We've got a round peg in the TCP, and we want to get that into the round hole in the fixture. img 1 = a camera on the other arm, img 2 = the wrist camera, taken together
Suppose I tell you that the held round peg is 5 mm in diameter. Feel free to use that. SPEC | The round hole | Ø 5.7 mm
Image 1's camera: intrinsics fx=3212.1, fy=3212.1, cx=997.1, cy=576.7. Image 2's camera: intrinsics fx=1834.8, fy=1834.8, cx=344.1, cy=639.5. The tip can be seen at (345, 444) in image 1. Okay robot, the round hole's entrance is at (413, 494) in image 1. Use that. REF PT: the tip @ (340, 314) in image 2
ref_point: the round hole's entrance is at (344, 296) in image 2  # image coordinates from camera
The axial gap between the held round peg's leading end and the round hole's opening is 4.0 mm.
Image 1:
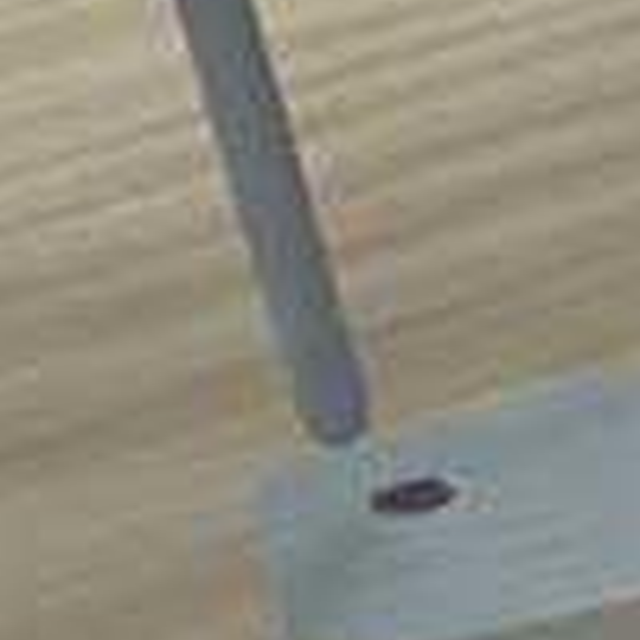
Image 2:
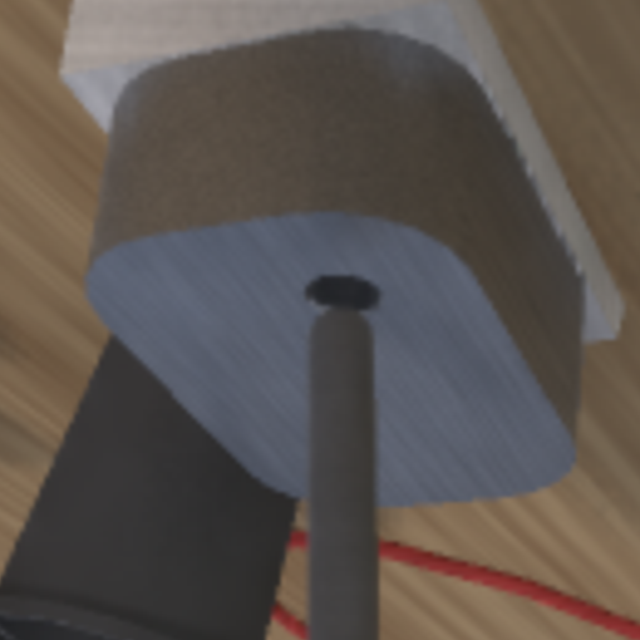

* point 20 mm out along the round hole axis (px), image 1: (365, 228)
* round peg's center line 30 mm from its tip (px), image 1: (220, 21)
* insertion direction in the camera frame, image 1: [0.07, 0.86, 0.50]
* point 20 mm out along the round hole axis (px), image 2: (318, 529)
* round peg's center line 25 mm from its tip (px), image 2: (343, 605)
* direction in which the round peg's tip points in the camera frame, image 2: [-0.01, -0.89, 0.46]
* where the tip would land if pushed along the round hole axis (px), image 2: (345, 268)
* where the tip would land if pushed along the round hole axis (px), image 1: (355, 496)
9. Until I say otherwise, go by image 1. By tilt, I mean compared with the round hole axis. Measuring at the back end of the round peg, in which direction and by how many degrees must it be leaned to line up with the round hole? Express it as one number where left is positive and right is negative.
-5°
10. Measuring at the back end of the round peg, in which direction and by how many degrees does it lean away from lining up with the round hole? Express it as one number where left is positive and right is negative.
+5°
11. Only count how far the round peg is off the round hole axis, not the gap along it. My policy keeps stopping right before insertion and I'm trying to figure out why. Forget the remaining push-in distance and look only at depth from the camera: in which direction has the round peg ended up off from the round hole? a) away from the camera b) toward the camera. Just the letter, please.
a
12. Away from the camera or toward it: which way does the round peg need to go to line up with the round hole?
toward
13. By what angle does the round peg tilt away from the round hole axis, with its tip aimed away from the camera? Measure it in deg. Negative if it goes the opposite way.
-8
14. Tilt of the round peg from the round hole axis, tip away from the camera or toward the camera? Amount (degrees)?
toward, 8°
